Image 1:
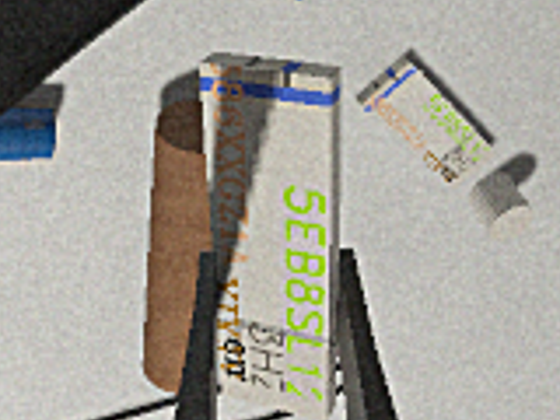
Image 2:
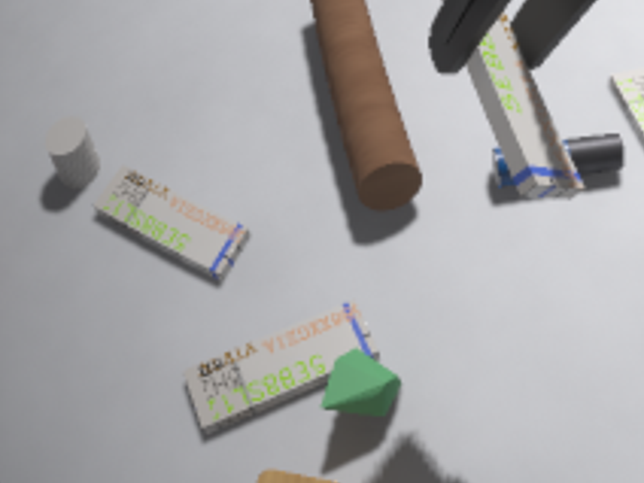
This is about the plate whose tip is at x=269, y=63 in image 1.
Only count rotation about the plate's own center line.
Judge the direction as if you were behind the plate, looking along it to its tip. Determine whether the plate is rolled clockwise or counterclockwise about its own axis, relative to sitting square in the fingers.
Counterclockwise

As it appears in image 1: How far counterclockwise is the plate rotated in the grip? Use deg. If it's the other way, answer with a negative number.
-24

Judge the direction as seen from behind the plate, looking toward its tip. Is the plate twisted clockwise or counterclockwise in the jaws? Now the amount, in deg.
24° counterclockwise

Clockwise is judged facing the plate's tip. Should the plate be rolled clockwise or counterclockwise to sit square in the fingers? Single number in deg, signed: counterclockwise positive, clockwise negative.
24
